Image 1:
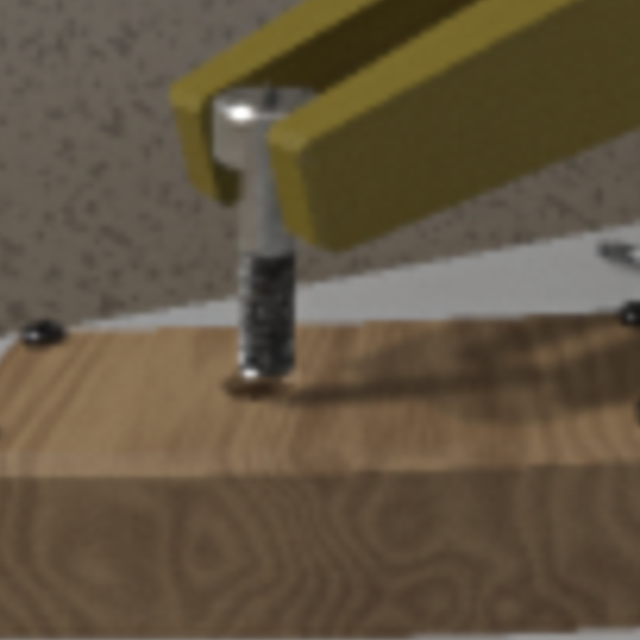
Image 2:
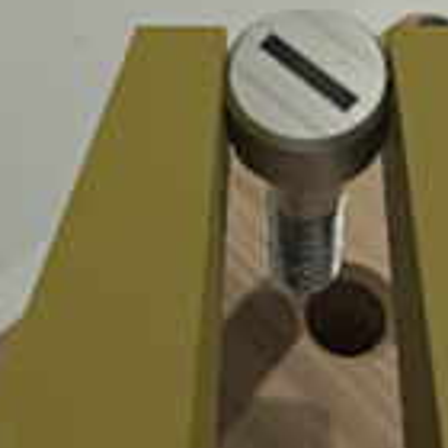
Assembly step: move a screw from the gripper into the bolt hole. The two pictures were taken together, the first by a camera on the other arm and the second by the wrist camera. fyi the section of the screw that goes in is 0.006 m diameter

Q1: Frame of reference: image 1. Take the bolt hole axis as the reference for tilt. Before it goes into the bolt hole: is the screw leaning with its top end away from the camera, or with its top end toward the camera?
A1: toward
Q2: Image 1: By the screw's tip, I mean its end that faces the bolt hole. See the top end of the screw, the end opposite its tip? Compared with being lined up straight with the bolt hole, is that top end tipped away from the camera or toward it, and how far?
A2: Toward the camera, 3 degrees.
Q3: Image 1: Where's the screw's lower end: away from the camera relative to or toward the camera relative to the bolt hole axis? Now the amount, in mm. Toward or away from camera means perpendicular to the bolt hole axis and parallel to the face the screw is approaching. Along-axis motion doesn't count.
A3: toward, 5 mm
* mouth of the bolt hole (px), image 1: (265, 383)
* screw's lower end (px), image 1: (266, 369)
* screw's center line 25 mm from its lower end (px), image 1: (270, 134)
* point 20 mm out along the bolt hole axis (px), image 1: (248, 201)
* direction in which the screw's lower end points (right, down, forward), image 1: [-0.07, 0.97, 0.24]
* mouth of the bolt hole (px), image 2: (347, 311)
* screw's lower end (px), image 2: (303, 263)
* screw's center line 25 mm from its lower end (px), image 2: (307, 101)
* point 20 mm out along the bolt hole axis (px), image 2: (385, 187)
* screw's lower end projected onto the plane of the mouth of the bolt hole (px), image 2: (299, 282)
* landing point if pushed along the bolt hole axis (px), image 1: (269, 399)
